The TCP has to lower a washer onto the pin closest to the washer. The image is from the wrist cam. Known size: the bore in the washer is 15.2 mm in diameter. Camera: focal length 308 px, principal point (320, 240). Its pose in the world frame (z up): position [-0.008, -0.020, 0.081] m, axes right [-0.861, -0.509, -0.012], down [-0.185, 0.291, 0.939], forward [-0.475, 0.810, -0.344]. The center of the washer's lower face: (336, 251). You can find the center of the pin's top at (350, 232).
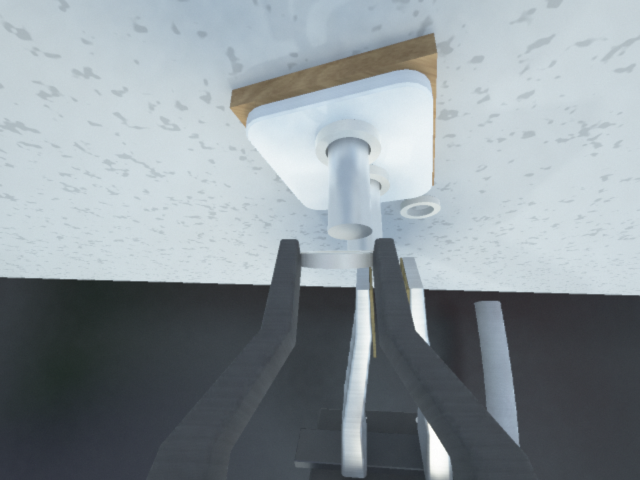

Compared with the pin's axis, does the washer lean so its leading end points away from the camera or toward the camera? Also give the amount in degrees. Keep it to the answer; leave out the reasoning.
20° toward

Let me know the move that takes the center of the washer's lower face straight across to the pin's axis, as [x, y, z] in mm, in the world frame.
[-1.6, -4.9, 0.0]

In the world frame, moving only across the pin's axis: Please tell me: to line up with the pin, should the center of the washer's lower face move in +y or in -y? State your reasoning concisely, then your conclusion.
Move right ≈ 4.2 mm, along [-0.82, -0.57, 0.00]
Move away from the camera ≈ -3.1 mm, along [-0.57, 0.82, 0.00]
y: 4.2 × -0.57 + -3.1 × 0.82 = -4.9 mm
Final answer: -y

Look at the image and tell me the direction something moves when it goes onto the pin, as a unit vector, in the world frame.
[0.00, 0.00, -1.00]

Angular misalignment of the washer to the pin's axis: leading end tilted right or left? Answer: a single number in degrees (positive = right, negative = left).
0

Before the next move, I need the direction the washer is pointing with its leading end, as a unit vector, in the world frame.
[0.19, -0.29, -0.94]

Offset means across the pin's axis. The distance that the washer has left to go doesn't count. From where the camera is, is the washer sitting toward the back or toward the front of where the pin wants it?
back

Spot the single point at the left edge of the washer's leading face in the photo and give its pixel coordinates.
(301, 251)

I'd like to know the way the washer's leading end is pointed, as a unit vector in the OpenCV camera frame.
[-0.01, -1.00, 0.00]

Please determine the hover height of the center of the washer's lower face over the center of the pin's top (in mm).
5.1

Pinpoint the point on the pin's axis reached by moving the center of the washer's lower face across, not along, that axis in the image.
(350, 248)

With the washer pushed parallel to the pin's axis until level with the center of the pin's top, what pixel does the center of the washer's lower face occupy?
(336, 236)
